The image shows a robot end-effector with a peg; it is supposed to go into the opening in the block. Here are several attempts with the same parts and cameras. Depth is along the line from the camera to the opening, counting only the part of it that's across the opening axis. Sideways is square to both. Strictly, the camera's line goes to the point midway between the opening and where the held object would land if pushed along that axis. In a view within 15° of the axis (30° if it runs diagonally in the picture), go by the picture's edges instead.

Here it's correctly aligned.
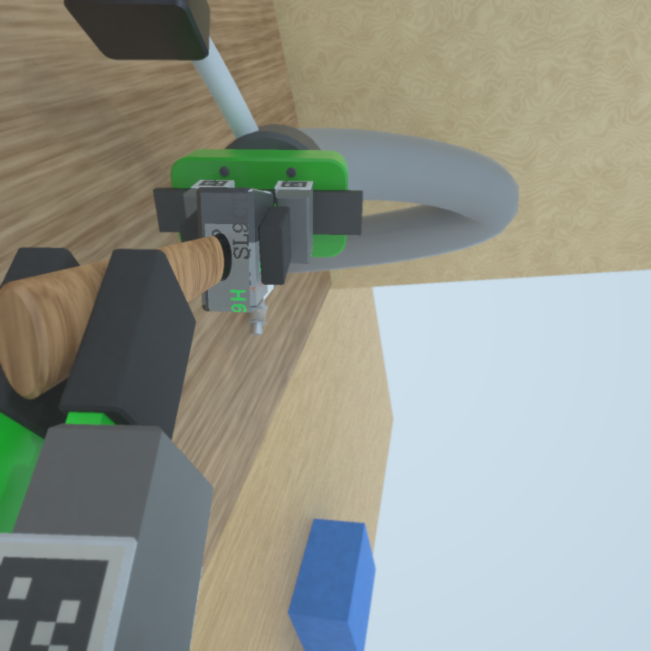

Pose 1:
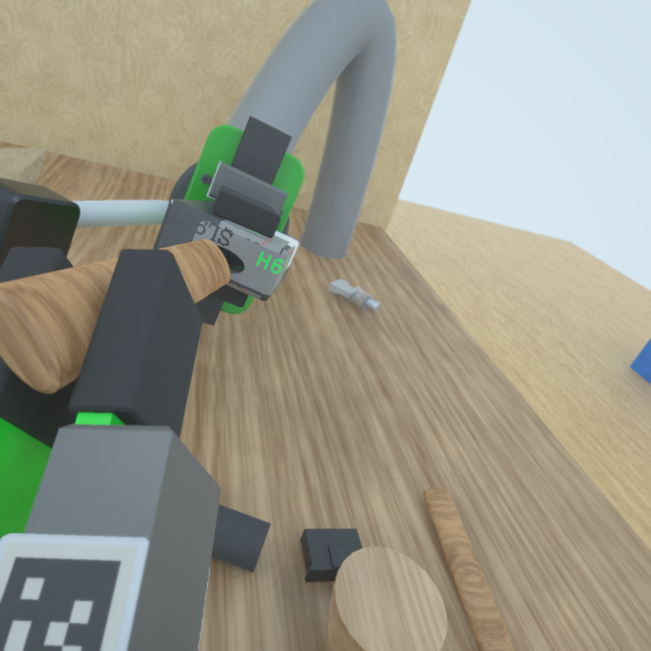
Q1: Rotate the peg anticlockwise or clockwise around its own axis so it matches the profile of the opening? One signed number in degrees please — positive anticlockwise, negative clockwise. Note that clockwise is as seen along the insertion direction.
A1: +38
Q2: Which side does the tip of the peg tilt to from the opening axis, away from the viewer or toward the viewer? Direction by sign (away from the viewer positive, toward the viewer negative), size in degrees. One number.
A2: 0
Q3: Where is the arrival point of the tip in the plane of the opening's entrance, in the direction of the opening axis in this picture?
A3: (220, 259)
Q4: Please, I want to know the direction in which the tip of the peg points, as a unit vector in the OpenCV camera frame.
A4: [0.04, -0.23, 0.97]

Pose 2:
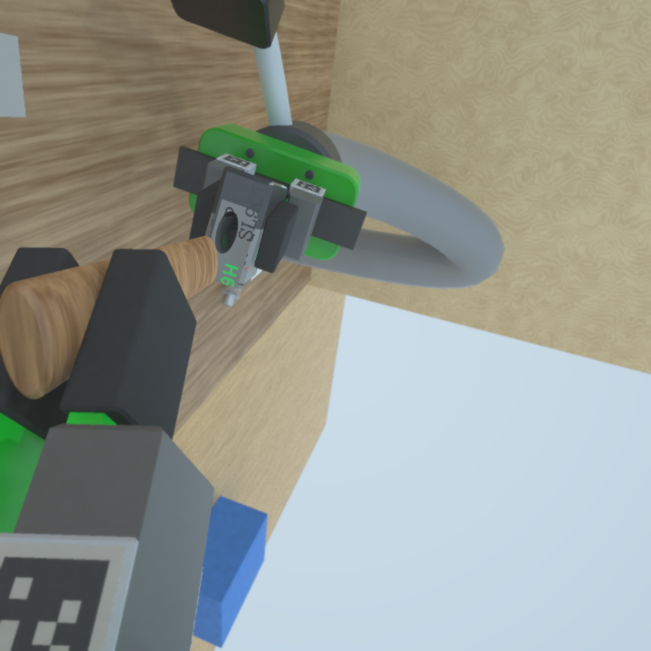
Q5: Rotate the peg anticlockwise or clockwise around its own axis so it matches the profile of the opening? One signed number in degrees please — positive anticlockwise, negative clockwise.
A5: -18
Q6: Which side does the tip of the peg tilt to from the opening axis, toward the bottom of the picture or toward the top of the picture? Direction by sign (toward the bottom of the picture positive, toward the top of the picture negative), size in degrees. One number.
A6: 0
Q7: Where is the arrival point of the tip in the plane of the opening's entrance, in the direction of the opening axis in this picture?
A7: (227, 252)
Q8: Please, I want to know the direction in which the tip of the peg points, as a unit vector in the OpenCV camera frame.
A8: [0.00, -0.24, 0.97]

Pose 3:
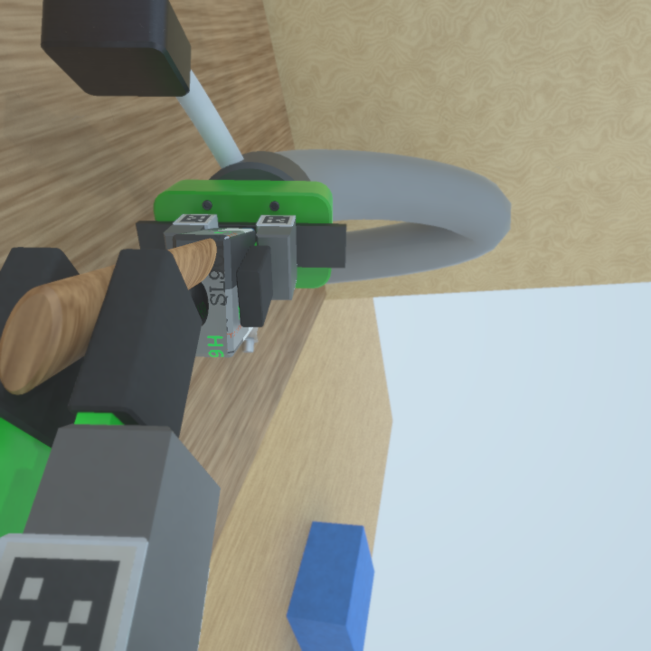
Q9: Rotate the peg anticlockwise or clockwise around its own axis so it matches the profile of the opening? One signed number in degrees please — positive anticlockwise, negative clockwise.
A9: +25
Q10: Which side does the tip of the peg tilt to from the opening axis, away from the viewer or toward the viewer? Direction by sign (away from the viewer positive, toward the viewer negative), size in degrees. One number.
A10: +2
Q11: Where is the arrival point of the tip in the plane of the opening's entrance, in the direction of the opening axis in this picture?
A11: (207, 259)
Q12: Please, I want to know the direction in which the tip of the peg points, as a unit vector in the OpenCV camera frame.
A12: [-0.02, -0.24, 0.97]

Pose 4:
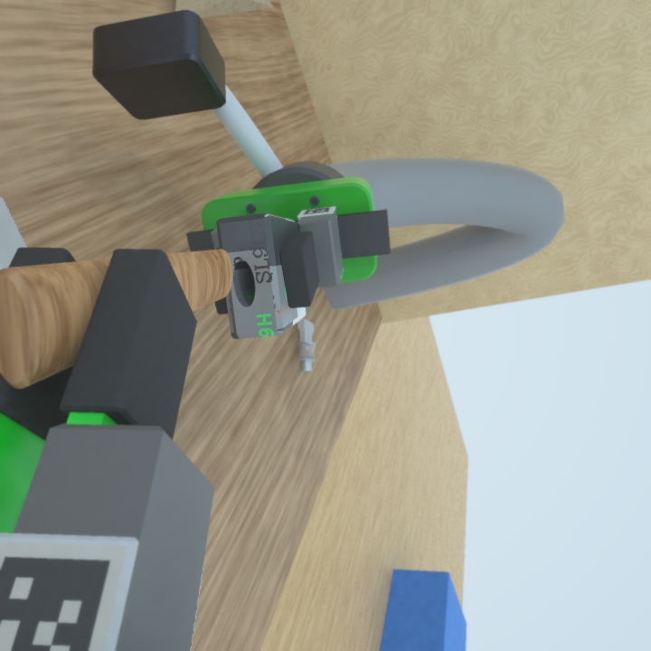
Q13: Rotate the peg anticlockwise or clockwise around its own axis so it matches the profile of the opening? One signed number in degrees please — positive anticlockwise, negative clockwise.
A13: +7
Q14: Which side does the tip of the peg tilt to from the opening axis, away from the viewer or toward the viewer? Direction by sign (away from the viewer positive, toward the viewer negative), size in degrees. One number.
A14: +4
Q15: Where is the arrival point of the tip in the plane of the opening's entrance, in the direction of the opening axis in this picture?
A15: (233, 271)
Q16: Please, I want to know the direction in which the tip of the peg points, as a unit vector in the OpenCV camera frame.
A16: [0.07, -0.18, 0.98]

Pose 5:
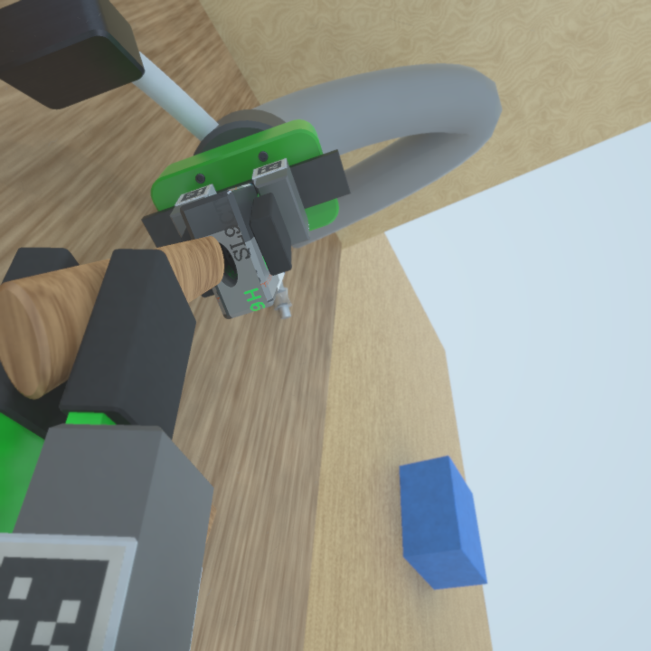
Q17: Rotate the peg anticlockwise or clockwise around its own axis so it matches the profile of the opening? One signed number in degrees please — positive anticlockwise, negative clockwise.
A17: +14
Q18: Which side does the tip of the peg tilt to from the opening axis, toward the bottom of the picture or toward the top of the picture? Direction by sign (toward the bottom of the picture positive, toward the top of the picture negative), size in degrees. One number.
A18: +5
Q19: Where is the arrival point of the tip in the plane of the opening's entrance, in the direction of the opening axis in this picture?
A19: (221, 253)
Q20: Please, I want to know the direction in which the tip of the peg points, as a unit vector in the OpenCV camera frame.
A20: [0.03, -0.24, 0.97]

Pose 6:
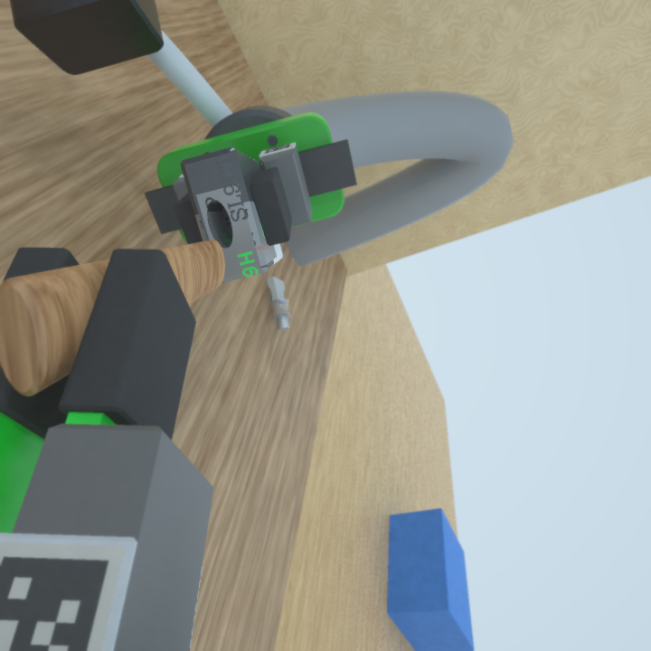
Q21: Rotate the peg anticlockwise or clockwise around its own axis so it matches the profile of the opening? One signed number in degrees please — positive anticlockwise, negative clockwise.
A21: +14
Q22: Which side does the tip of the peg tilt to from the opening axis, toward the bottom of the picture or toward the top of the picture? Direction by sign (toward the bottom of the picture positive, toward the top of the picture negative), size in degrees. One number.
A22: +1
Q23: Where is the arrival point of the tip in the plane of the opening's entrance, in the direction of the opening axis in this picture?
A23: (222, 260)
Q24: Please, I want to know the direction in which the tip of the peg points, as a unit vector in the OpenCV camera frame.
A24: [0.04, -0.22, 0.97]

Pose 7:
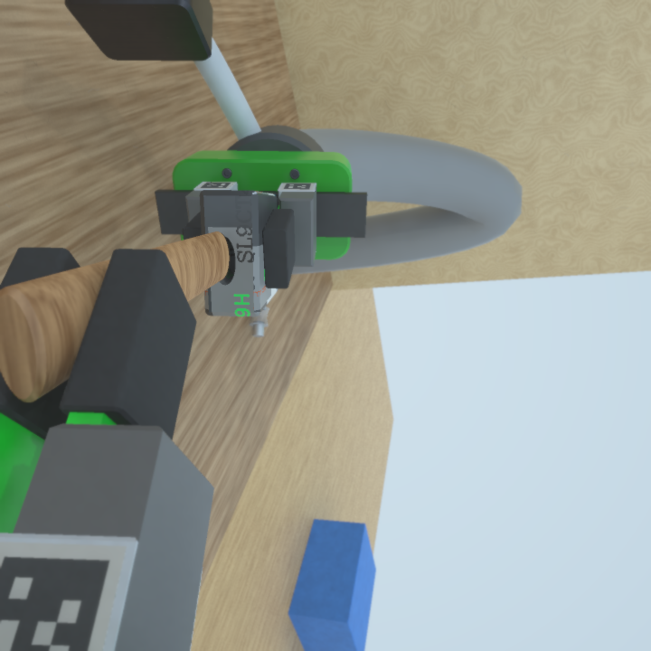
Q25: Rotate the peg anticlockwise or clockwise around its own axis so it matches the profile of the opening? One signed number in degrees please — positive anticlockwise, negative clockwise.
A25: 0
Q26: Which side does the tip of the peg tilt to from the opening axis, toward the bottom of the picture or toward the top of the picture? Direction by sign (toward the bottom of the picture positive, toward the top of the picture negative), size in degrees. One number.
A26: -1
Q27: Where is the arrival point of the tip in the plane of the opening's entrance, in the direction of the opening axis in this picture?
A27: (223, 253)
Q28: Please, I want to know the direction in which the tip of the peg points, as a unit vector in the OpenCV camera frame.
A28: [0.05, -0.26, 0.96]
